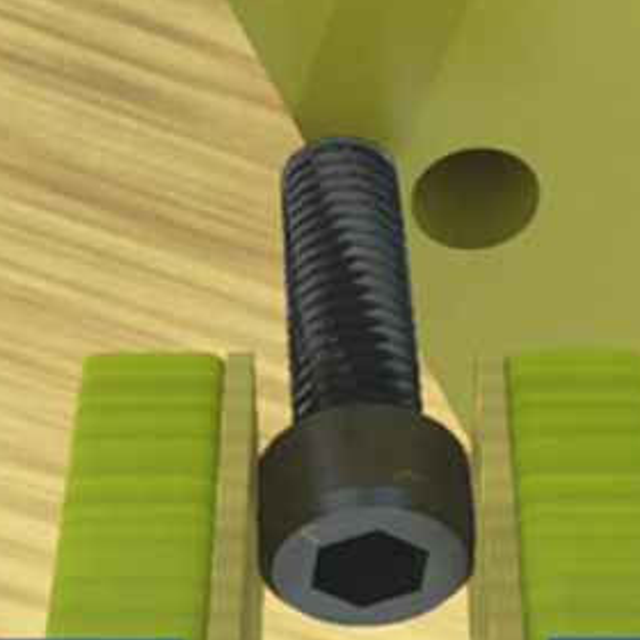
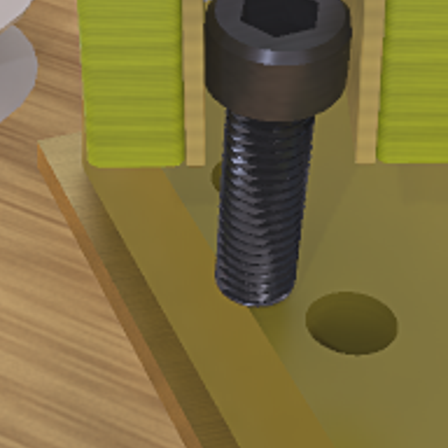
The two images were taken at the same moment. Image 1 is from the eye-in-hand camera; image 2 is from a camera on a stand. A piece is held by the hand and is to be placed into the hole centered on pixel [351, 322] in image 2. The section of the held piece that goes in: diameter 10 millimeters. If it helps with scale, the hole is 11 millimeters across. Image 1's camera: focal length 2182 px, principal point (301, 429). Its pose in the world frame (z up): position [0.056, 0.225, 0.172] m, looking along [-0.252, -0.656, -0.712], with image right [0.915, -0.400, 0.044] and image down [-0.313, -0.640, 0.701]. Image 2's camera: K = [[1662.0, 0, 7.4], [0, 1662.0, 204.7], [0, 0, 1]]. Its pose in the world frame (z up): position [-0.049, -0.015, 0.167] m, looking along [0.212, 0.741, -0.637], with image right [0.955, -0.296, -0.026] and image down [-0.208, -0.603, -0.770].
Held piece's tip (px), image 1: (339, 178)
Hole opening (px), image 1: (475, 199)
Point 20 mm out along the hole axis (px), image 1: (501, 362)
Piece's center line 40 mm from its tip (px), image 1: (369, 565)
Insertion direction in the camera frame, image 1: [-0.04, -0.70, 0.71]
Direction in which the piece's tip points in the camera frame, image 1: [-0.04, -0.75, 0.66]
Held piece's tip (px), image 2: (254, 280)
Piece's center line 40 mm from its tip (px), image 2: (279, 14)
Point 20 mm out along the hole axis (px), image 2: (370, 193)
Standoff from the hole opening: 2 mm
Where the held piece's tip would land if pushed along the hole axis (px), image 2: (253, 292)
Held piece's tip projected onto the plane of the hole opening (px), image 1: (337, 162)

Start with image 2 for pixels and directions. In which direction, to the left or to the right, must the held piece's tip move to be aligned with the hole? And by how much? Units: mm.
Right, 12 mm

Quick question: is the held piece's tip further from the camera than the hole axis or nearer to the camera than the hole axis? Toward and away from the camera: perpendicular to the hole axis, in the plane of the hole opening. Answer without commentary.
Further

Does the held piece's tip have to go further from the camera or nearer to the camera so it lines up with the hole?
Nearer

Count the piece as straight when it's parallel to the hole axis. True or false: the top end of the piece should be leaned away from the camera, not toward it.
True

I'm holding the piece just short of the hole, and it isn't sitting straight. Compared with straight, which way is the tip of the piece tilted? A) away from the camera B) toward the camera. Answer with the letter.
A
